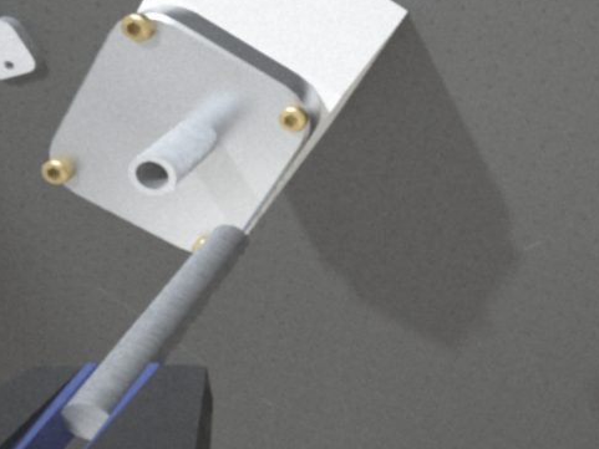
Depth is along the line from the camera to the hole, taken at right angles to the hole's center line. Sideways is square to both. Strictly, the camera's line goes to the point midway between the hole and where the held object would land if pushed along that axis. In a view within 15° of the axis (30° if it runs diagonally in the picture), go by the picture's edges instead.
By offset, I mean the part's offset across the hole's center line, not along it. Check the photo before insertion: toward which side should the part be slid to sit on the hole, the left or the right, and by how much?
The left, 19.4 mm
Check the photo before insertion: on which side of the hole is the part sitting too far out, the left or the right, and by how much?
The right, 19.4 mm
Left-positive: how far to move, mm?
19.4 mm
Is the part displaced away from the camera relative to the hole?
No
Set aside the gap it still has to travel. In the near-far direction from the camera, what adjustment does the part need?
Move it farther from the camera.
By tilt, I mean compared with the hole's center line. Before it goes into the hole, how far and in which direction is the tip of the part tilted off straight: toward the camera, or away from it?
4.5° toward the camera
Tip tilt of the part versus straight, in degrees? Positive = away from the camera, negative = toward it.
-4.5°
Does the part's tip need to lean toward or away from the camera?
It needs to lean away from the camera.
